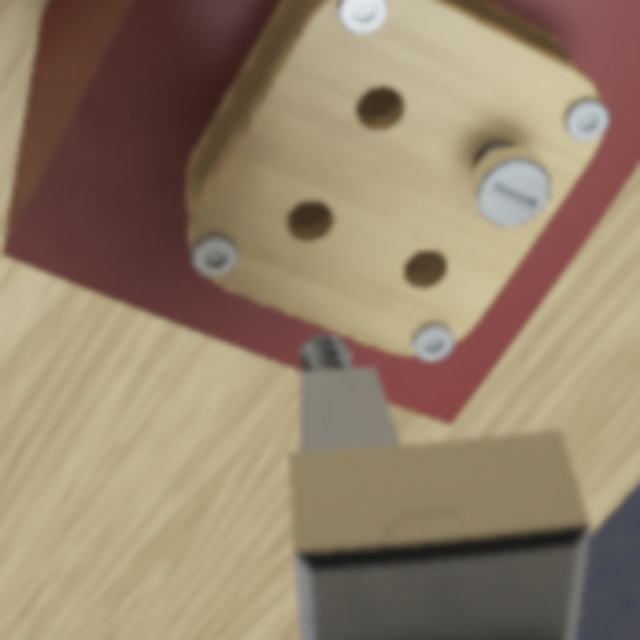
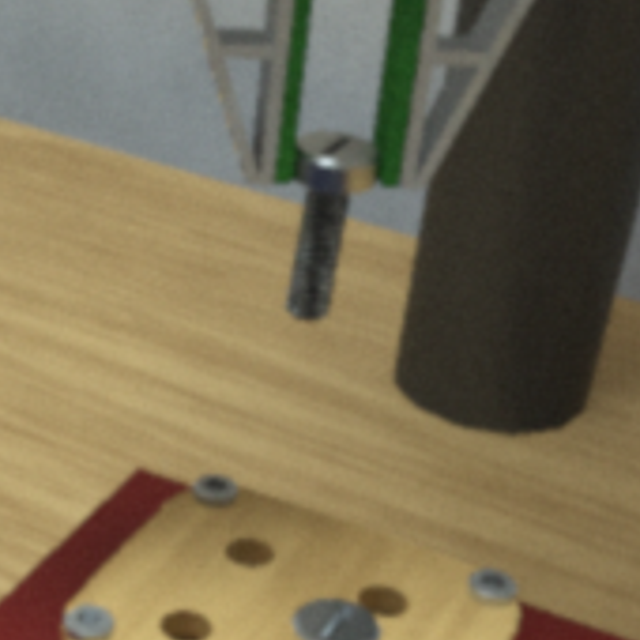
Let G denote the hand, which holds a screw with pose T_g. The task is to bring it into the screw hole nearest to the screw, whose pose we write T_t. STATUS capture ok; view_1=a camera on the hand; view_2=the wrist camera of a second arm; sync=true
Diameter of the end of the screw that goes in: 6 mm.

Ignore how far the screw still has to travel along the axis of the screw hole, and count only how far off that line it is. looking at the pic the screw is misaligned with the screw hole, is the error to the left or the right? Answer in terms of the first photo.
to the left
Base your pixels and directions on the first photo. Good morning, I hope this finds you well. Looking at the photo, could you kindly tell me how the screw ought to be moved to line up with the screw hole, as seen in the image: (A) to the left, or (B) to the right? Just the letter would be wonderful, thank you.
B
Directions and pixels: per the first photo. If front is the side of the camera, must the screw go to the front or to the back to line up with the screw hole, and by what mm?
To the back, 4 mm.
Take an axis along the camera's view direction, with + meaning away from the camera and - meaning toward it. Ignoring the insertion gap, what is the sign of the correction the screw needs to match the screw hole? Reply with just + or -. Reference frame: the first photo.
+
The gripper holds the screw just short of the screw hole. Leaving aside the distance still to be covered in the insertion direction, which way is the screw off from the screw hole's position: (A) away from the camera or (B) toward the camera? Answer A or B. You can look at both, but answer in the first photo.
B
